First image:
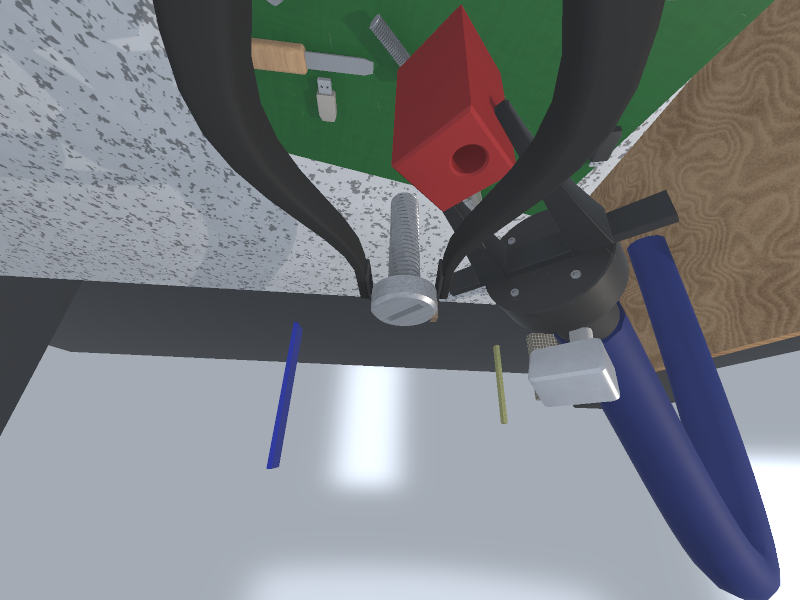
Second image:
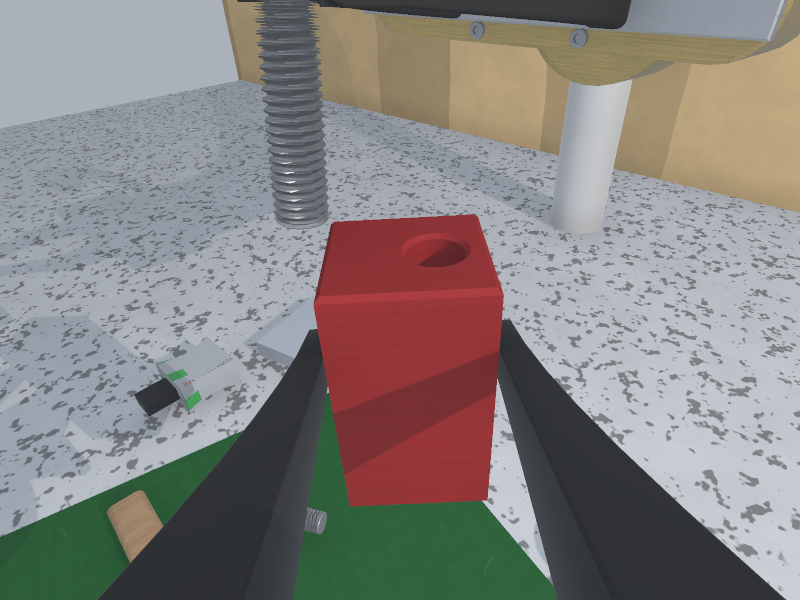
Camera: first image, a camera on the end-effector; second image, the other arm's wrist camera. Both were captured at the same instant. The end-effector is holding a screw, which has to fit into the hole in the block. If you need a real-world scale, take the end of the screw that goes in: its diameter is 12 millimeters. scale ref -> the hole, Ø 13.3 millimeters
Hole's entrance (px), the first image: (468, 161)
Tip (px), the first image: (404, 202)
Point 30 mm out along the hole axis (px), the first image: (474, 223)
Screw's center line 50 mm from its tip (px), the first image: (404, 303)
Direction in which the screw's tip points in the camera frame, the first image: [0.01, -0.87, 0.50]
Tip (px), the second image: (302, 219)
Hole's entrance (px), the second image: (435, 249)
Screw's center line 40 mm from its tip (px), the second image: (286, 10)
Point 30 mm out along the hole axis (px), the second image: (433, 106)
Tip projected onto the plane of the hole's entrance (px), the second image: (307, 245)
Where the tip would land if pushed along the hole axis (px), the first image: (405, 191)
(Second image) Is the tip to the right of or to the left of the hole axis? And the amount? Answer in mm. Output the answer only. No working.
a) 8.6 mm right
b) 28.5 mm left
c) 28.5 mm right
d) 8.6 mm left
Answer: b
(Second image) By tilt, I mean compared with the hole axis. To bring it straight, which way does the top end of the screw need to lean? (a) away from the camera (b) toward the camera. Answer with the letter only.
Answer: b
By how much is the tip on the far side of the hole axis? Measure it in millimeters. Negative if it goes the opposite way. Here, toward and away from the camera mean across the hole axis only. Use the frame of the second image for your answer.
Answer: 7.3
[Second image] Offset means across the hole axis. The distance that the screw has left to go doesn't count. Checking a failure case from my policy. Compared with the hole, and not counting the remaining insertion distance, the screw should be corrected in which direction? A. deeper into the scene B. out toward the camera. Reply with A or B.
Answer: B
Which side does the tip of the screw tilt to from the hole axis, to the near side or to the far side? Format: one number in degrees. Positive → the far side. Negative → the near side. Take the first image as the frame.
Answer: 5
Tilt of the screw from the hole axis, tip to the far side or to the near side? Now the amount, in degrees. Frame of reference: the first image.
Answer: Far side, 5°
